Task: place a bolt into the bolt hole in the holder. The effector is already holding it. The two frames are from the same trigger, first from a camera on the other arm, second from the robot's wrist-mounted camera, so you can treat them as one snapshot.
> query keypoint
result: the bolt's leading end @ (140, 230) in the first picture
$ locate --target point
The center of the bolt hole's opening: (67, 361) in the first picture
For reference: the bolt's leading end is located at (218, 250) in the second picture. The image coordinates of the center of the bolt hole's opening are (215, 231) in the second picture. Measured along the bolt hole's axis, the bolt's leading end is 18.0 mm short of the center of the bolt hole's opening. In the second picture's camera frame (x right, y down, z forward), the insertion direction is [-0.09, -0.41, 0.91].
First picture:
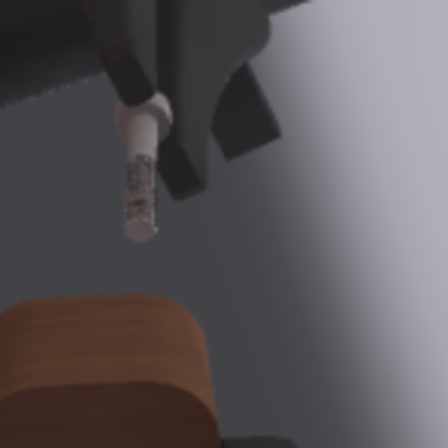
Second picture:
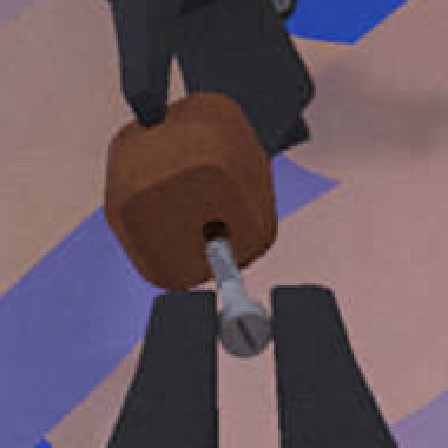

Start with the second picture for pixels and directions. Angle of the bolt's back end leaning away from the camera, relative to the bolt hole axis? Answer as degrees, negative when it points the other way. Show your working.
Tip at (218, 250)
20 mm back along its center line: (244, 328)
If it were straight, that would be at (222, 351)
The difference has a component of 19.8 px toward the camera
At about 7.96 px/mm, that's 19.8 / 7.96 = 2.5 mm
Its back end leans asin(2.5 / 20) = 7° that way, so its tip points away from the camera
Answer: -7
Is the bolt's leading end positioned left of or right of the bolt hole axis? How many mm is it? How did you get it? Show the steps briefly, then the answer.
Tip at (218, 250), bolt hole at (215, 231)
Gap along the axis ≈ 18.0 mm
Pushed straight in, it lands at (216, 176)
Its miss has a component of 2.4 px right
Scale that way ≈ 7.76 px/mm
Offset = 2.4 / 7.76 = 0.3 mm
Answer: Right, 0.3 mm
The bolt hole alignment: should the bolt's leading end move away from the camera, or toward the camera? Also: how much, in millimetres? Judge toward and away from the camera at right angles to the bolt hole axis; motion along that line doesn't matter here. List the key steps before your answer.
The second picture: tip at (218, 250), bolt hole at (215, 231)
The first picture: tip at (140, 230), bolt hole at (67, 361)
Let g be the gap along the axis, d the offset away from the second picture's camera, and s the offset to the right in the second picture
s ≈ 0.3 mm
In the second picture it looks 2.2 mm out along the axis: 0.51 g + 0.86 d = 2.2
In the first picture it looks 12.4 mm out along the axis: 0.51 g - 0.37 d + 0.78 s = 12.4
Solving: g = 18.0 mm, d = -8.1 mm
Answer: Away, 8.1 mm
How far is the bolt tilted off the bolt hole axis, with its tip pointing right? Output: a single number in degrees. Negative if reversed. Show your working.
Tip at (218, 250)
20 mm back along its center line: (244, 328)
If it were straight, that would be at (222, 351)
The difference has a component of 23.0 px right
At about 9.57 px/mm, that's 23.0 / 9.57 = 2.4 mm
Its back end leans asin(2.4 / 20) = 7° that way, so its tip points left
Answer: -7
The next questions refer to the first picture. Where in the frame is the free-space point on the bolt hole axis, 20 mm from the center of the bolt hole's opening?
(65, 257)
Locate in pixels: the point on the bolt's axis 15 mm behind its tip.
(142, 144)
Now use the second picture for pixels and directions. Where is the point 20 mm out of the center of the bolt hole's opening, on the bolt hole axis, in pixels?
(218, 319)
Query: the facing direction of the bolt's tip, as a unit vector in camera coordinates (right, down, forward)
[-0.20, -0.29, 0.94]
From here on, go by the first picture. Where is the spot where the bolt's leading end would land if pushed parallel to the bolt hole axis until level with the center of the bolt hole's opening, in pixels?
(149, 321)
